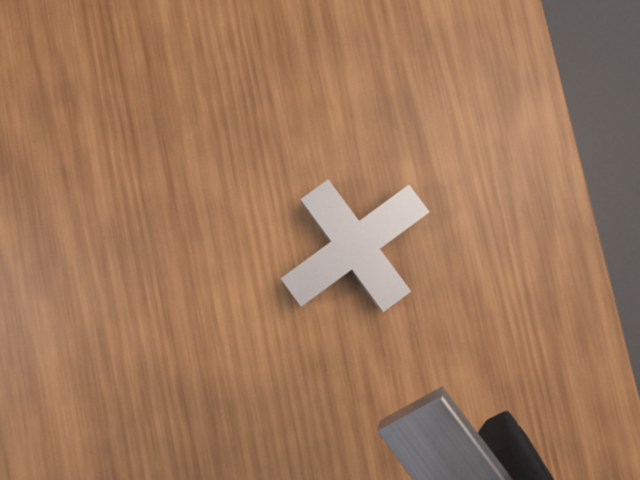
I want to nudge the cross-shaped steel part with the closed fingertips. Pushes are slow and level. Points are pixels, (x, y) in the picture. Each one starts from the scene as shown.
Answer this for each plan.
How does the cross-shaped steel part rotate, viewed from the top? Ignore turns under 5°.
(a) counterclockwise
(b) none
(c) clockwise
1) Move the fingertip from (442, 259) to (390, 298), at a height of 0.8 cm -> c
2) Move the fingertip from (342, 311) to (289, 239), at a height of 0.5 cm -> c
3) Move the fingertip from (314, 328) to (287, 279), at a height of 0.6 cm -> c
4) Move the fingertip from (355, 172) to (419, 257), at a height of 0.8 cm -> c
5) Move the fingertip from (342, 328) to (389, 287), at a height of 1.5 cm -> a
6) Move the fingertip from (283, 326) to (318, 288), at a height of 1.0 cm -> b
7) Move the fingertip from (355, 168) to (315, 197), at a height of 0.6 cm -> a
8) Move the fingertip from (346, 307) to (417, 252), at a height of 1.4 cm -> a
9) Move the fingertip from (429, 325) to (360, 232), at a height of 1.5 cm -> a
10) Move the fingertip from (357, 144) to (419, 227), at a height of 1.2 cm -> c
